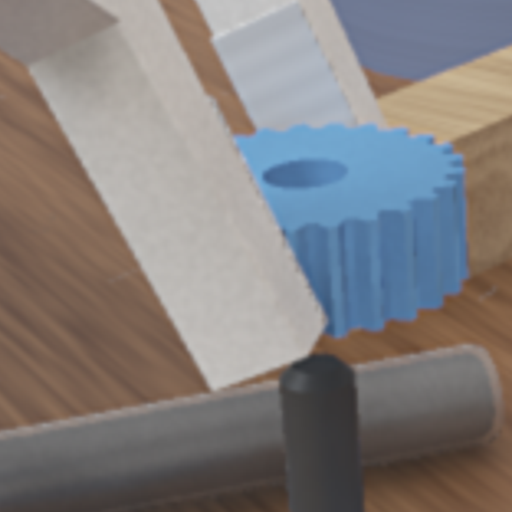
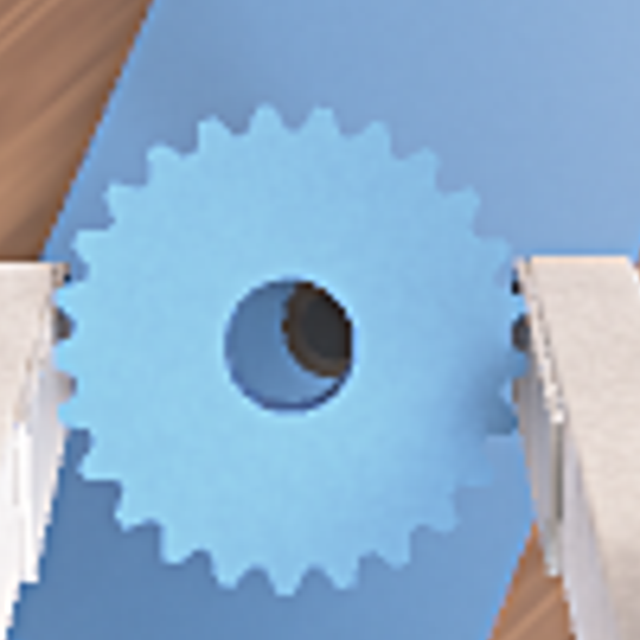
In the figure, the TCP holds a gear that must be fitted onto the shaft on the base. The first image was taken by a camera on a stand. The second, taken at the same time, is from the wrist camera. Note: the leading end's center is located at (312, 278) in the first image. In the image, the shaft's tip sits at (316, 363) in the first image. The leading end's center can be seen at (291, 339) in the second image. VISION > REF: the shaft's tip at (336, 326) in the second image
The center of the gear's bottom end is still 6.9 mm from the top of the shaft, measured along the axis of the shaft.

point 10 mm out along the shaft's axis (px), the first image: (308, 258)
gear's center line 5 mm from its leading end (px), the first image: (308, 225)
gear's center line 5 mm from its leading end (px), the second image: (290, 342)
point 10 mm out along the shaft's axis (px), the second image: (339, 331)
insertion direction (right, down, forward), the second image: [-0.01, 0.14, 0.99]
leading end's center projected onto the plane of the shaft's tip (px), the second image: (291, 335)
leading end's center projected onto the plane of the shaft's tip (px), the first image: (317, 349)

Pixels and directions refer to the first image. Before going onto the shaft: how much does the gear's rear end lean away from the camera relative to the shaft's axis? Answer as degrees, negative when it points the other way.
0.6

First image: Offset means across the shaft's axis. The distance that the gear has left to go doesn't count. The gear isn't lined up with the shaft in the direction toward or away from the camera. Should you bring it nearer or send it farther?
Nearer

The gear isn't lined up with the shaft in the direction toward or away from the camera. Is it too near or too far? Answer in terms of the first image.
Too far

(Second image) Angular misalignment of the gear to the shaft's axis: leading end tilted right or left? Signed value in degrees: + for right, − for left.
0.6

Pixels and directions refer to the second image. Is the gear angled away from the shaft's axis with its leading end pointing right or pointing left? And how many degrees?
right, 0.6°
